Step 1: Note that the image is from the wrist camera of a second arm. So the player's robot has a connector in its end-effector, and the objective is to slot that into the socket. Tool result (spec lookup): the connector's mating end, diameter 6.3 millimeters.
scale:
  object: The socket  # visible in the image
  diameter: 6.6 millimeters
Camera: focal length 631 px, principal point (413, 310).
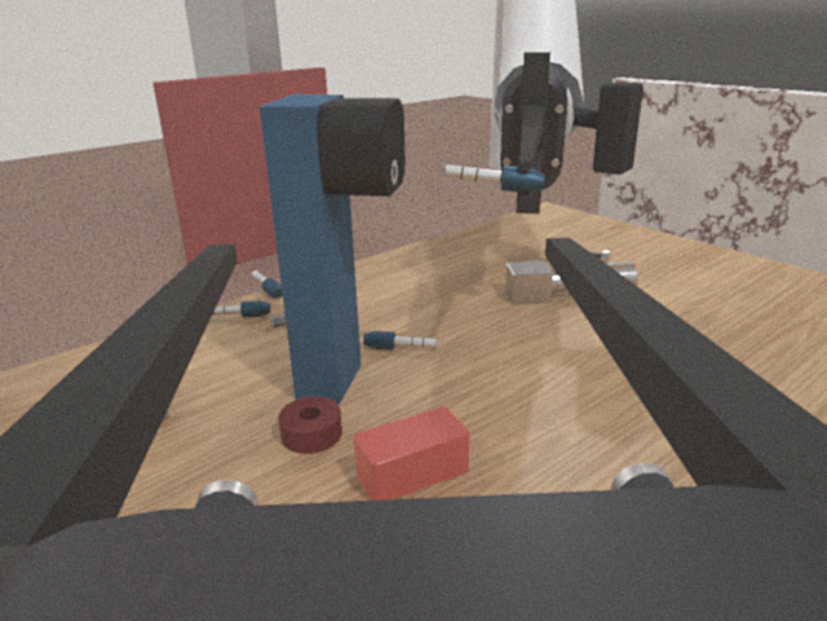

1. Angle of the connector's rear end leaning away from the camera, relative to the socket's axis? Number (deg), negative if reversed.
3
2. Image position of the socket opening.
(394, 172)
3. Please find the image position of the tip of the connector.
(444, 170)
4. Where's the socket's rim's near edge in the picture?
(392, 172)
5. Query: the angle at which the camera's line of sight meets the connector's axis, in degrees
84 degrees
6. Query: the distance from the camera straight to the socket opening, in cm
33.3 cm
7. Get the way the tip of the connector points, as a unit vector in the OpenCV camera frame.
[-0.98, -0.15, 0.13]
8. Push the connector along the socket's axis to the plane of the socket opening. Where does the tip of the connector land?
(397, 169)
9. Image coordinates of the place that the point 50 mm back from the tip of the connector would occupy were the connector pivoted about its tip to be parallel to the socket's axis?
(542, 173)
